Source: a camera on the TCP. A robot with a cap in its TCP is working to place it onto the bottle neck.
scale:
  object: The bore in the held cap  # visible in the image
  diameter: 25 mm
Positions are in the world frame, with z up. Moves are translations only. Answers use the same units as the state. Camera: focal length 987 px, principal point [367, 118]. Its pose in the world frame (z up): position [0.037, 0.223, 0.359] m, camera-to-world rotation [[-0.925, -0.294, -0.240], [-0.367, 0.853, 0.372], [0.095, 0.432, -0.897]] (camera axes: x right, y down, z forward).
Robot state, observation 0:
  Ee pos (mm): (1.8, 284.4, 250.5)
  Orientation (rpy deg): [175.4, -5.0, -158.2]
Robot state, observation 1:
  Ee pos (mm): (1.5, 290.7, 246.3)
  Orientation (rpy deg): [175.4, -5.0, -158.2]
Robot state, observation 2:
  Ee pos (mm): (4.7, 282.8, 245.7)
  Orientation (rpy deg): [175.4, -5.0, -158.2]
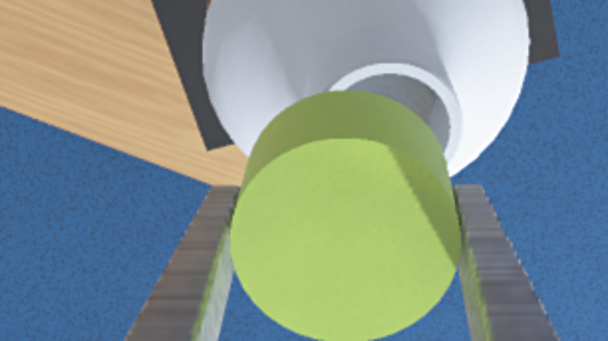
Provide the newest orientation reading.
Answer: [175.4, -5.0, -158.2]
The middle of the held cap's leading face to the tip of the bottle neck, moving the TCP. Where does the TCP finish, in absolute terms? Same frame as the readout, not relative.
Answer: (-2.2, 280.3, 229.8)
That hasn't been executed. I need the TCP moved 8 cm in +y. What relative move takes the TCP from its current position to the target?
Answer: (0.0, 80.0, 0.0)
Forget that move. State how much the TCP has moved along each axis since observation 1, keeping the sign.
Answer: (3.2, -7.9, -0.6)
